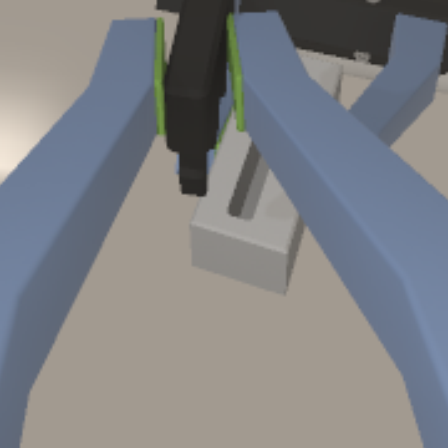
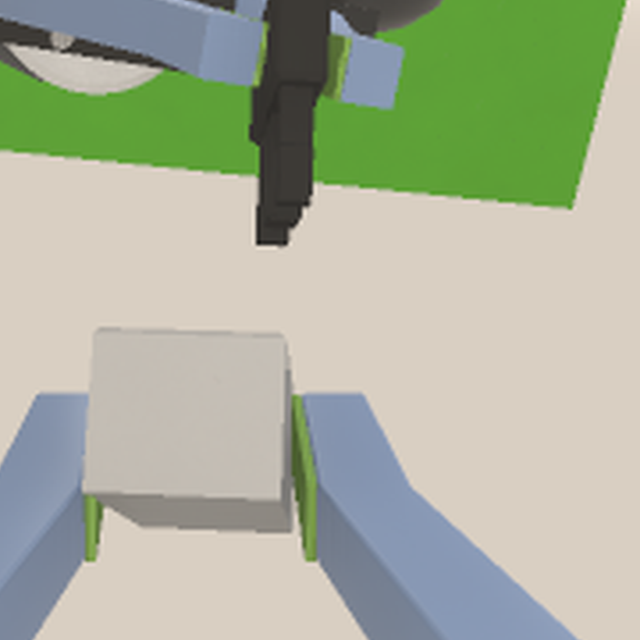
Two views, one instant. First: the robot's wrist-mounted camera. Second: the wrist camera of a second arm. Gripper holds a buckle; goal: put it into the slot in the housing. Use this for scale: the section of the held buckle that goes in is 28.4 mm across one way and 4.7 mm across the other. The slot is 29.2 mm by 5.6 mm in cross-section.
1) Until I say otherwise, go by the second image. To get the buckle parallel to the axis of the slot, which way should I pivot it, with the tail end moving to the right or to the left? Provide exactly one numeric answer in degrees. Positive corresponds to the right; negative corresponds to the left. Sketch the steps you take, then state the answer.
Leading end at (282, 224)
30 mm back along its center line: (289, 27)
If it were straight, that would be at (288, 29)
The difference has a component of 0.3 px to the right
At about 6.8 px/mm, that's 0.3 / 6.8 = 0.0 mm
Its tail end leans asin(0.0 / 30) = 0° that way
Final answer: 0
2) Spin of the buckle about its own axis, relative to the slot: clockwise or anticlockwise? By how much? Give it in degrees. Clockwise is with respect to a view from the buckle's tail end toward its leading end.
9° anticlockwise
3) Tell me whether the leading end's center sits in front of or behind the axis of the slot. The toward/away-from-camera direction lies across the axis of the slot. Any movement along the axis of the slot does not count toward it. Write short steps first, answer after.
The second image: leading end at (282, 224), slot at (220, 379)
The first image: leading end at (204, 137), slot at (258, 159)
Let g be the gap along the axis, d the offset away from the second image's camera, and s the offset to the right in the second image
s ≈ 7.5 mm
In the second image it looks 22.1 mm out along the axis: 0.99 g - 0.17 d = 22.1
In the first image it looks 3.6 mm out along the axis: 0.56 g - 0.81 d + 0.18 s = 3.6
Solving: g = 24.8 mm, d = 14.4 mm
Final answer: behind
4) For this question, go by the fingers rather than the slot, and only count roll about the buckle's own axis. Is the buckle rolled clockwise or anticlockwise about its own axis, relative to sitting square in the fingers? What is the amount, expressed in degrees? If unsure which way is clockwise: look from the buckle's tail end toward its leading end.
12° clockwise
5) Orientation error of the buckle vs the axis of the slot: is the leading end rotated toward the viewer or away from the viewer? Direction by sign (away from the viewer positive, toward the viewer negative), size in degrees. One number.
+1
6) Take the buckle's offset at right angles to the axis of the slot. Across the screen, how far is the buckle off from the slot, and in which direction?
7.5 mm to the right
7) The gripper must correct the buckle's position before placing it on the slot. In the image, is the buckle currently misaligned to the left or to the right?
To the right
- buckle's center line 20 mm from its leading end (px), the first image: (202, 68)
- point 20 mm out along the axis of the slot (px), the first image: (259, 101)
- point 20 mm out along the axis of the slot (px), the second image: (227, 228)
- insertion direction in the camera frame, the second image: [-0.05, 0.96, -0.29]
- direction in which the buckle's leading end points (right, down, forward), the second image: [-0.05, 0.96, -0.27]
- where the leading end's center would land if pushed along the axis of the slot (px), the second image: (276, 399)
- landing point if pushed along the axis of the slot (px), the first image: (208, 208)
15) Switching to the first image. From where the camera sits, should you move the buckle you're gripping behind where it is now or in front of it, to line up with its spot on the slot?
Behind
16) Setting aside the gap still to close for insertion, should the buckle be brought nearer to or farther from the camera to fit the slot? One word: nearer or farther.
farther
